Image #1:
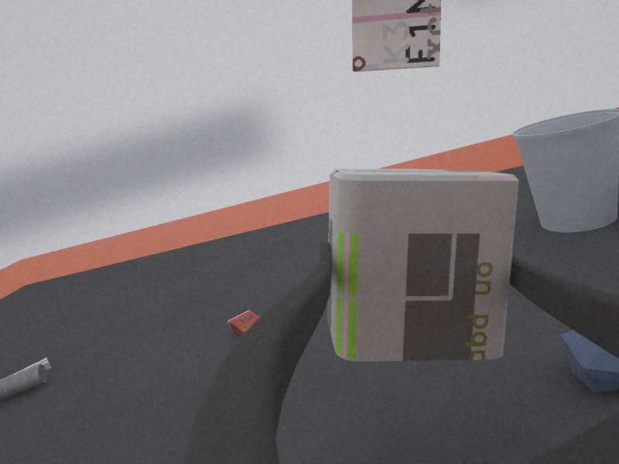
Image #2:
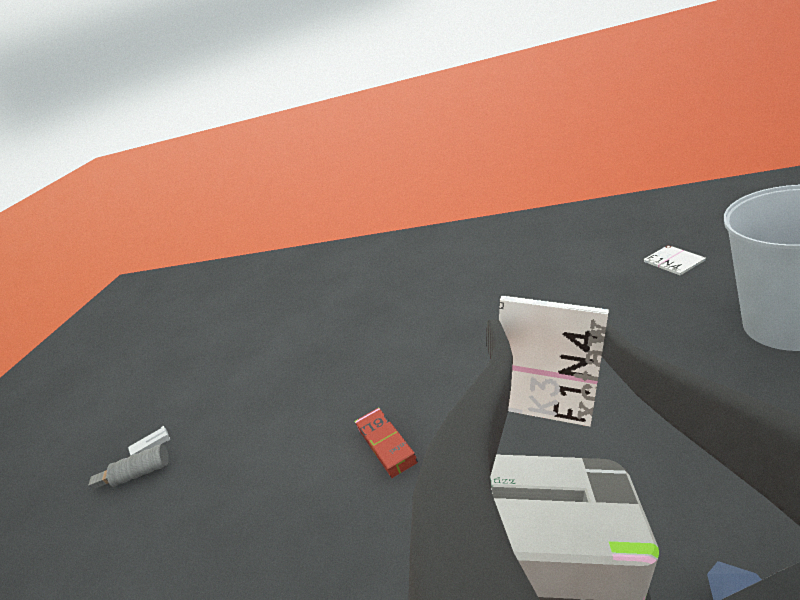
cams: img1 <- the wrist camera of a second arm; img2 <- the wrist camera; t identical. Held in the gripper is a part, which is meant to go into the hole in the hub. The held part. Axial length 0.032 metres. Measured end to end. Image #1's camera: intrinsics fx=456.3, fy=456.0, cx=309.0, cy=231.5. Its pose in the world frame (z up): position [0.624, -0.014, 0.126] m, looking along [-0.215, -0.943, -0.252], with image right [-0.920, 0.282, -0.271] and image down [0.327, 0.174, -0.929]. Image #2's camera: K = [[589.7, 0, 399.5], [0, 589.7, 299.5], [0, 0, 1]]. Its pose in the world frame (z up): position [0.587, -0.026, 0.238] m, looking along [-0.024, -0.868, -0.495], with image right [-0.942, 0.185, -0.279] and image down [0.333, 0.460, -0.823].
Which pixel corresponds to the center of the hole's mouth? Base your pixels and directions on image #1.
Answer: x=400, y=171

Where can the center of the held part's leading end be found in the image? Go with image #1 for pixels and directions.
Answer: x=395, y=68

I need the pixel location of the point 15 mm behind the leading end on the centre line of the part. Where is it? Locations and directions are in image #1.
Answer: x=395, y=12

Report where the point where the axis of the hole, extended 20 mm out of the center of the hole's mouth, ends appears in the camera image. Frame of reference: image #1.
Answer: x=403, y=101

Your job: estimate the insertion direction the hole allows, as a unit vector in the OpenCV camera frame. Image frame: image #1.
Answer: [-0.01, 0.98, 0.18]

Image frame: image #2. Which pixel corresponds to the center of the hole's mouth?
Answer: x=539, y=493

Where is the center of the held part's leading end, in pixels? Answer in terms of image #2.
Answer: x=541, y=415

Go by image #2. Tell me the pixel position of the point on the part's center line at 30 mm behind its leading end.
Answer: x=552, y=311

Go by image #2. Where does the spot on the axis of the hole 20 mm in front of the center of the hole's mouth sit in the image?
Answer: x=548, y=437

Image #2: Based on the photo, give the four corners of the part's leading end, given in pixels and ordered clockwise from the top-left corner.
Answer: x=495, y=404, x=590, y=421, x=590, y=427, x=493, y=409

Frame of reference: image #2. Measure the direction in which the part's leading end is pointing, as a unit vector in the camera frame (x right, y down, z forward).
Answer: [0.03, 0.89, 0.46]

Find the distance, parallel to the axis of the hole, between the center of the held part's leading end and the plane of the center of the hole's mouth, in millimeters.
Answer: 28.7 mm

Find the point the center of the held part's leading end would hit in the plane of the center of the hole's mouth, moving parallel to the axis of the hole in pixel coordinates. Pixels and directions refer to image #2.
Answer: x=528, y=497

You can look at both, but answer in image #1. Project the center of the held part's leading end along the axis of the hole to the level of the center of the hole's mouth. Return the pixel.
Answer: x=391, y=171

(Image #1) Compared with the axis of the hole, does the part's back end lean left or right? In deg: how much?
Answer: left, 2°

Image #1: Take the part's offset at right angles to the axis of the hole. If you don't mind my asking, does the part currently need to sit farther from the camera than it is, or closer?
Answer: farther

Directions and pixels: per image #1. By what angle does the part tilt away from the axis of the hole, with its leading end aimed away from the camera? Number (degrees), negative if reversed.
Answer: 0

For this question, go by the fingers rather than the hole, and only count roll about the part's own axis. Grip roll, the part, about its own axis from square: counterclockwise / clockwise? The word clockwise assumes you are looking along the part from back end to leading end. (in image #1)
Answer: clockwise

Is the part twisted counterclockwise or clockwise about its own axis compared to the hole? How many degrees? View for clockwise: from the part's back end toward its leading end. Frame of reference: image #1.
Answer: clockwise, 16°
